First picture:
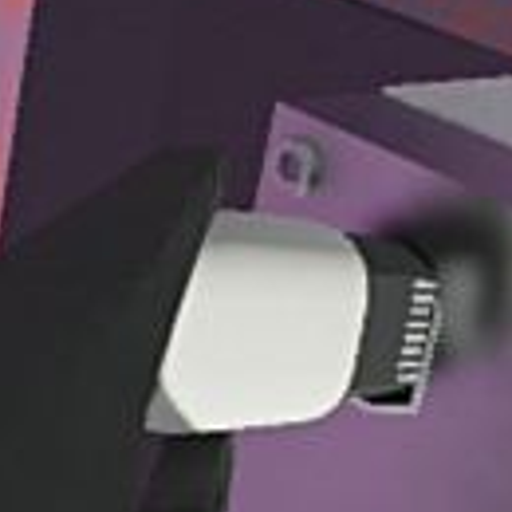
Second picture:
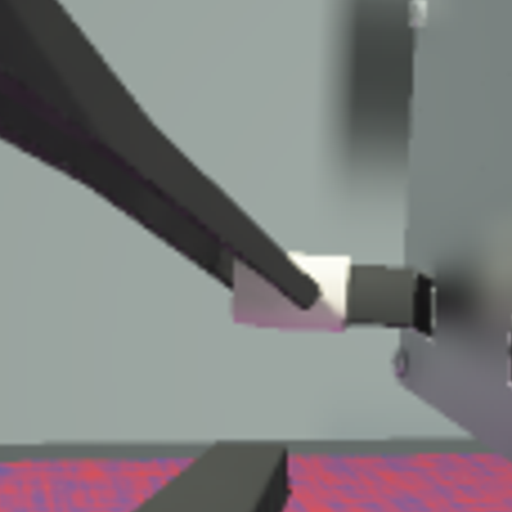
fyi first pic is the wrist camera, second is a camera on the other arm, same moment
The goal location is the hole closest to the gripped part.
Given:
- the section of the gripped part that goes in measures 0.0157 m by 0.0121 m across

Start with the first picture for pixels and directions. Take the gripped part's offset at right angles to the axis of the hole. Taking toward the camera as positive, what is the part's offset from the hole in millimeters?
2.5 mm

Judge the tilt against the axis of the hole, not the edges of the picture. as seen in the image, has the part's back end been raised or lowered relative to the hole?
it's been raised.

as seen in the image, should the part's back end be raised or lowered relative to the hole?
it should be lowered.

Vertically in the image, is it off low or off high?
High

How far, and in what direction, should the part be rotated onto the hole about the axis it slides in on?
11 degrees clockwise

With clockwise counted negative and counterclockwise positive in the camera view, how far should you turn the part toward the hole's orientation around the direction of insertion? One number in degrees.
-11°

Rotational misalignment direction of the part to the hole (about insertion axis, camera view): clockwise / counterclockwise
counterclockwise

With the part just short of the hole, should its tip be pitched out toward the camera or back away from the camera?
Out toward the camera

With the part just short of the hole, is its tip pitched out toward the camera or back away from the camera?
Back away from the camera

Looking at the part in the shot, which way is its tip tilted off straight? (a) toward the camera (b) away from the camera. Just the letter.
b
